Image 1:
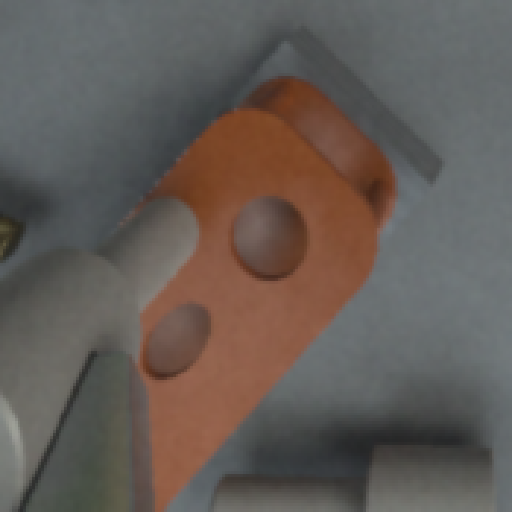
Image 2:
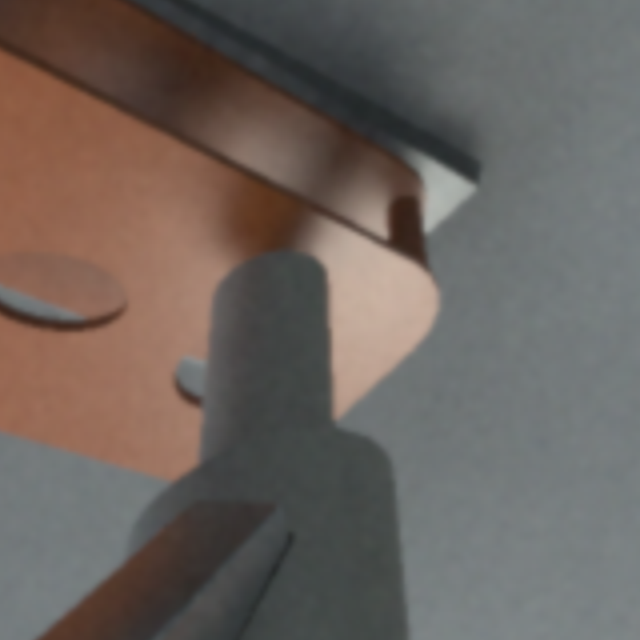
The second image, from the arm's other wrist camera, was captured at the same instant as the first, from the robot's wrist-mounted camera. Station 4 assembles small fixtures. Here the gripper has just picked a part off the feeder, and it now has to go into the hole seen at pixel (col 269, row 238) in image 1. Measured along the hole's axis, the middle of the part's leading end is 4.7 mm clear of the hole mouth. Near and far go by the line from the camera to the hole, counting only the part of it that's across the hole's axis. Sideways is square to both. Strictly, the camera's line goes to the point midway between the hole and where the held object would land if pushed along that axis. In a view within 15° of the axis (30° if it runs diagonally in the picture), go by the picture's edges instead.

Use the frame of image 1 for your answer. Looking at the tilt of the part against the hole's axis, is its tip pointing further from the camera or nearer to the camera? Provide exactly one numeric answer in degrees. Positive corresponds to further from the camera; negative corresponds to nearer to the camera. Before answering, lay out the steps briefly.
If it were straight, the part would be seen about 34° from end-on
It's seen about 32° from end-on
Its rear end leans 34 - 32 = 2° nearer to the camera, so its tip points further from the camera
Final answer: 2
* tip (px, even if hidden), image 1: [168, 230]
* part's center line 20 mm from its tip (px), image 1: [105, 292]
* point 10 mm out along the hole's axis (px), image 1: [248, 268]
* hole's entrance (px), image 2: [244, 366]
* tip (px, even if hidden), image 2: [271, 285]
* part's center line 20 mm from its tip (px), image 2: [269, 426]
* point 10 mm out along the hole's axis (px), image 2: [237, 433]
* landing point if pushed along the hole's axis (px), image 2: [273, 257]
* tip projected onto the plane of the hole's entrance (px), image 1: [180, 218]
